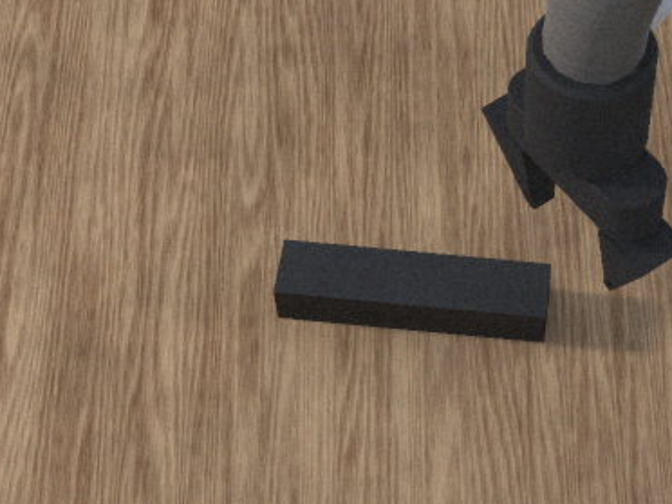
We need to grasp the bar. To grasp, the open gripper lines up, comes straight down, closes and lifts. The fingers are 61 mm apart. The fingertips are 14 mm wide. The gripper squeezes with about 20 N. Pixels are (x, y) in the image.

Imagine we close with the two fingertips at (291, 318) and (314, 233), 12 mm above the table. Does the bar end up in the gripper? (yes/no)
yes
